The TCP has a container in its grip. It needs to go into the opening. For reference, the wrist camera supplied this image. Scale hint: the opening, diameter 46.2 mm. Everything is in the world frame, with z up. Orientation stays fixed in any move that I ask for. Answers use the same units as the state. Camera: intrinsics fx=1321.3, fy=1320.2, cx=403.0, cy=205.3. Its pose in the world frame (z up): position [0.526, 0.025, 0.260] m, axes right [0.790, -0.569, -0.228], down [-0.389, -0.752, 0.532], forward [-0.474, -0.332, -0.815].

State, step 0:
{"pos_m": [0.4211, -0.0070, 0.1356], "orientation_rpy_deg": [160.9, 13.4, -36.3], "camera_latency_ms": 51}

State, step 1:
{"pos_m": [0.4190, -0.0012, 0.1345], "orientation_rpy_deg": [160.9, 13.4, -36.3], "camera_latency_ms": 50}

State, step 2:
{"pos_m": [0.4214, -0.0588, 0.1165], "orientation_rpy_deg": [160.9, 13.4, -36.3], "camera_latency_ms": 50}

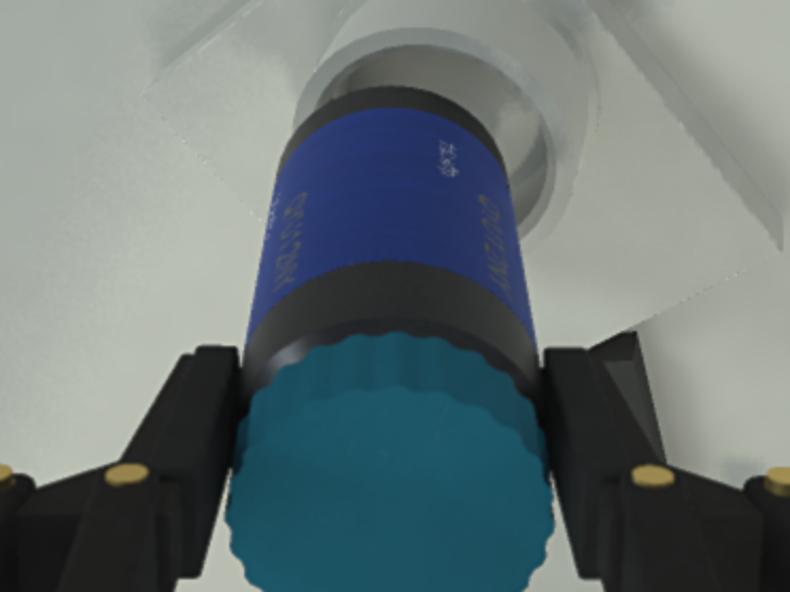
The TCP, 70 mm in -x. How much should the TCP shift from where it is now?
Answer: [-0.0700, 0.0000, 0.0000]
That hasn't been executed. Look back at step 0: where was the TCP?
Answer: [0.4211, -0.0070, 0.1356]
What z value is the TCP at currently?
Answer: 0.1165 m
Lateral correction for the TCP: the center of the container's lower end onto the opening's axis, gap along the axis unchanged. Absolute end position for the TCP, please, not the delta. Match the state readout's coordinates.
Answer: [0.4254, -0.0616, 0.1165]
